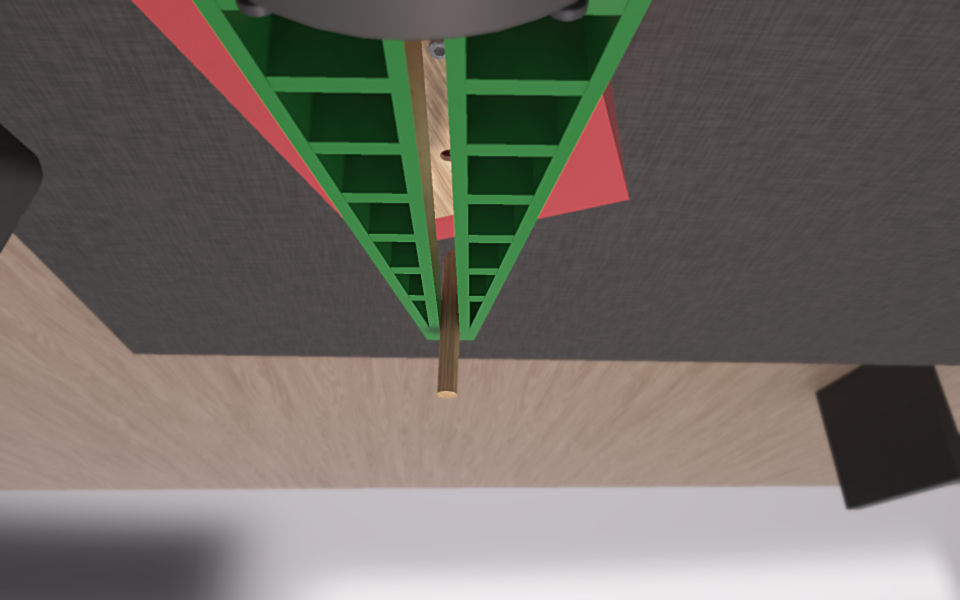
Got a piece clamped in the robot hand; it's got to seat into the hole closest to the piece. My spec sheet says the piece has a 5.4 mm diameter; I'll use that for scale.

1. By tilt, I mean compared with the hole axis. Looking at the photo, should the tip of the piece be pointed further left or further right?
It should be pointed further left.

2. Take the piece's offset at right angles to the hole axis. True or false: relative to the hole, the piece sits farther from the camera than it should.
False

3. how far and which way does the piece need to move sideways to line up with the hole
1.2 mm left

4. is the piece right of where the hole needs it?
yes

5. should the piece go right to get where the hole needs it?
no
